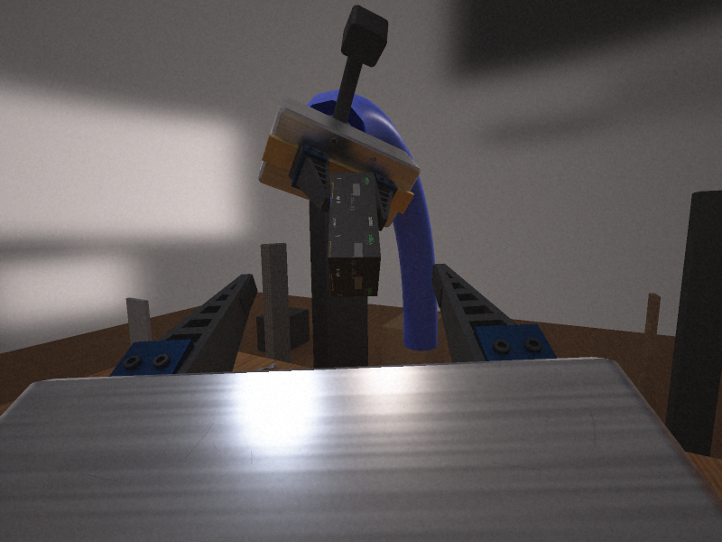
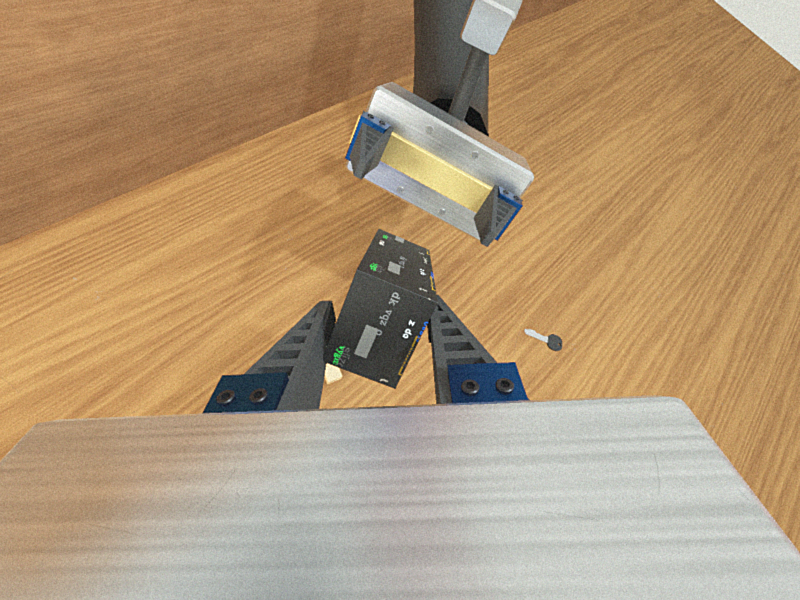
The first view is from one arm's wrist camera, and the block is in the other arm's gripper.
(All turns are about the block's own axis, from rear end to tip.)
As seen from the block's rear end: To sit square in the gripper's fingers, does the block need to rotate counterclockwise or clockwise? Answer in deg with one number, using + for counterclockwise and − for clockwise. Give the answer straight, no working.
26
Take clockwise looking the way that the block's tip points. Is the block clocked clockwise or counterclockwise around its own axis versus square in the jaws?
clockwise
